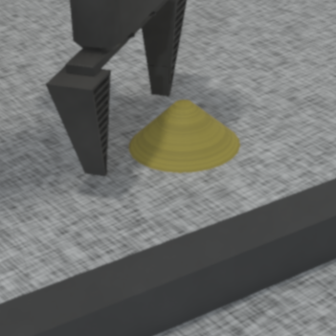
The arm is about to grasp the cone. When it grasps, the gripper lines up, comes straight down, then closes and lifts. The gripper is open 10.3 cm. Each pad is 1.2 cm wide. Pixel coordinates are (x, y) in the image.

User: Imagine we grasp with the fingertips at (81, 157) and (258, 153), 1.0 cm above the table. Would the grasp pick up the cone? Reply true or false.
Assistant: false
